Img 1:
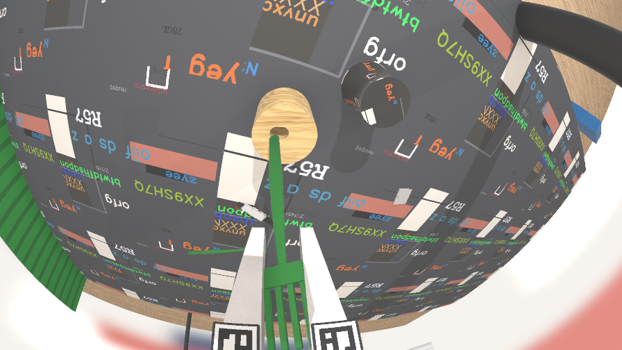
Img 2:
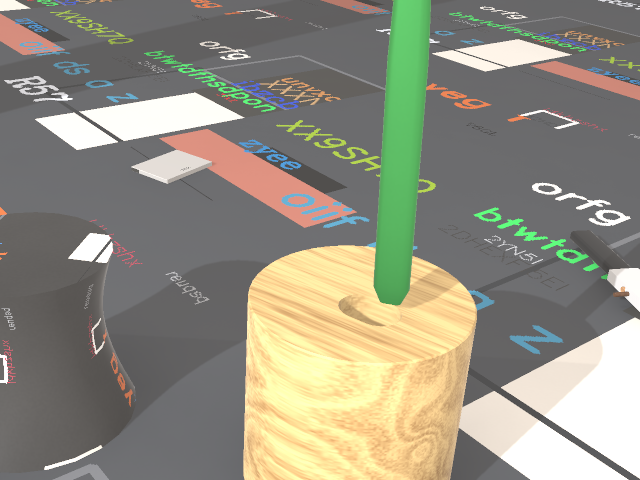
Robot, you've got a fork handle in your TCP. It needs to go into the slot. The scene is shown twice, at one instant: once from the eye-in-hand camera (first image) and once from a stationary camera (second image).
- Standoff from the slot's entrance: 0.33 cm

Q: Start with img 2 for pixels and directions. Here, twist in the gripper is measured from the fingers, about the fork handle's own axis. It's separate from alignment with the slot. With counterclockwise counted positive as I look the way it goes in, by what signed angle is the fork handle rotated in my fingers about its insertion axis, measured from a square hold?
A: 19°
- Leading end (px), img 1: (273, 136)
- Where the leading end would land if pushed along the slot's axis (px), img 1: (274, 134)
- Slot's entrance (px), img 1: (279, 133)
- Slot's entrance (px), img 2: (370, 309)

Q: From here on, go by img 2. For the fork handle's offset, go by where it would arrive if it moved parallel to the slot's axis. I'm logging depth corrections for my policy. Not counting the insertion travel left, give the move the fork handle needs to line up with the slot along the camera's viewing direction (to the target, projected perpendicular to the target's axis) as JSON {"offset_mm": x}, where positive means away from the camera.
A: {"offset_mm": 0.7}

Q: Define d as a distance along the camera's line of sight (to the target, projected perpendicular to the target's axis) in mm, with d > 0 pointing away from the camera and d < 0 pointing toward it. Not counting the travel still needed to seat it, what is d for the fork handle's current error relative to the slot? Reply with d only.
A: -0.7

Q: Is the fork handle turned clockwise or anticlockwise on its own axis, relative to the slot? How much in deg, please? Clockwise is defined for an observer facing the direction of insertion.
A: Anticlockwise, 19 degrees

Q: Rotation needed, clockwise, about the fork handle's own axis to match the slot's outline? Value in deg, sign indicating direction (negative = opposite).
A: 19
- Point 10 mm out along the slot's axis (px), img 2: (373, 274)
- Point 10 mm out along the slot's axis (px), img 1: (279, 138)
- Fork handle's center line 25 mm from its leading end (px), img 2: (397, 206)

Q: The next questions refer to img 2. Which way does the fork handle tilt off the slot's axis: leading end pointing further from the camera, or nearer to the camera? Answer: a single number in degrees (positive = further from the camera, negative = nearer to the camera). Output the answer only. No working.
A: -1

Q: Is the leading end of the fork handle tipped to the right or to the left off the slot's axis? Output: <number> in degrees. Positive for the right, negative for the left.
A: 2

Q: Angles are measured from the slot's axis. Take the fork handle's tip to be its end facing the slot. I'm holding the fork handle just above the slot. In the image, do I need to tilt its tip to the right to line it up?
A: No
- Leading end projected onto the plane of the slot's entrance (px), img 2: (389, 313)
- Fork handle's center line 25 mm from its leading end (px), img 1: (274, 152)
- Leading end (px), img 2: (390, 301)

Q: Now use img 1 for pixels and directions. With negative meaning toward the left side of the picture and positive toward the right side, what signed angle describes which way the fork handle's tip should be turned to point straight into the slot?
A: +2°

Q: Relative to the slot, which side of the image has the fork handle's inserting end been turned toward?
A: Left
